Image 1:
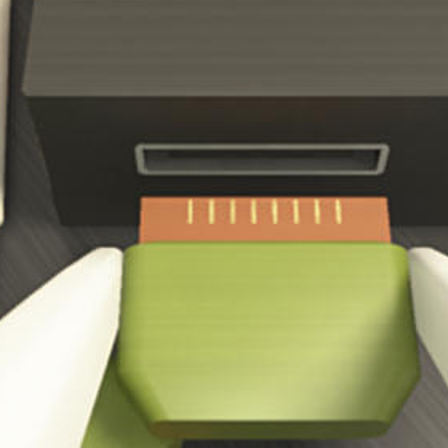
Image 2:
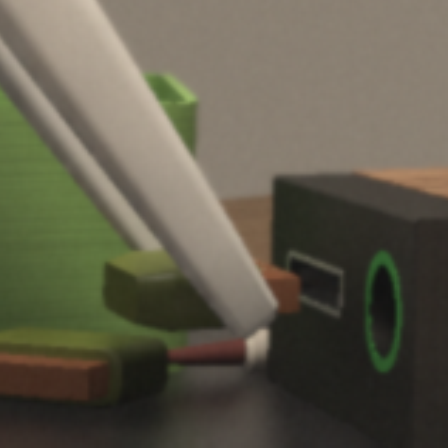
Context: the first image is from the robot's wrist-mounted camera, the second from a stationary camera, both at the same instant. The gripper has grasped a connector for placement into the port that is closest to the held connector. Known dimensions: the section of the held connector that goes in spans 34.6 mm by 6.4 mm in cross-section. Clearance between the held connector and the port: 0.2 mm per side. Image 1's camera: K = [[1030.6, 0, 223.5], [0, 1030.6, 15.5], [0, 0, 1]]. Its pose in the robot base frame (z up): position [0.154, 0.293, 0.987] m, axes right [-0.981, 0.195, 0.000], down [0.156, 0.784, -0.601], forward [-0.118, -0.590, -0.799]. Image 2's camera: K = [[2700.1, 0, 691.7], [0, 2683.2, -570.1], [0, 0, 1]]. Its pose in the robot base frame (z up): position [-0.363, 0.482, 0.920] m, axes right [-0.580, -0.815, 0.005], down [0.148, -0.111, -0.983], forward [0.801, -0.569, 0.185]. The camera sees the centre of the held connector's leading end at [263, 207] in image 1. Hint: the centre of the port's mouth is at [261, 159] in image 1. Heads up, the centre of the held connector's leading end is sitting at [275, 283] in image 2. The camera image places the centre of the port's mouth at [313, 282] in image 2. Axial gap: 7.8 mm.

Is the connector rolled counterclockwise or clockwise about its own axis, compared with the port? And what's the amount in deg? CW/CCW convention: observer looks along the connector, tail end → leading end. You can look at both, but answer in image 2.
0 deg
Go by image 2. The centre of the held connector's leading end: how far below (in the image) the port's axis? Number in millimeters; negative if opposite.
0
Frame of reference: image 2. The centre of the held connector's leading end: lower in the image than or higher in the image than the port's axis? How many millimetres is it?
0 mm
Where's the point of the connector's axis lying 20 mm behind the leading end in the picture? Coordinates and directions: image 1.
[266, 344]
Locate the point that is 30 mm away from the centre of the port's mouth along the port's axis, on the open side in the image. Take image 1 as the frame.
[266, 361]
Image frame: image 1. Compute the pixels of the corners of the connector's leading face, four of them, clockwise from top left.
[141, 196], [386, 196], [380, 216], [144, 216]
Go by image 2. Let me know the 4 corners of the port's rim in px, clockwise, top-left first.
[290, 255], [340, 275], [339, 311], [289, 289]
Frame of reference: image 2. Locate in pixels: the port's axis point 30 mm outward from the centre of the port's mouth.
[163, 289]
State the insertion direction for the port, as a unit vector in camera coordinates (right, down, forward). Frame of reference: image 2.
[0.91, 0.08, 0.40]
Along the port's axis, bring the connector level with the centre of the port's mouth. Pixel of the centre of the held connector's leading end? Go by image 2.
[314, 281]
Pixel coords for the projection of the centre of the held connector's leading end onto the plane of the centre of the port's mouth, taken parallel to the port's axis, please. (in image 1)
[262, 159]
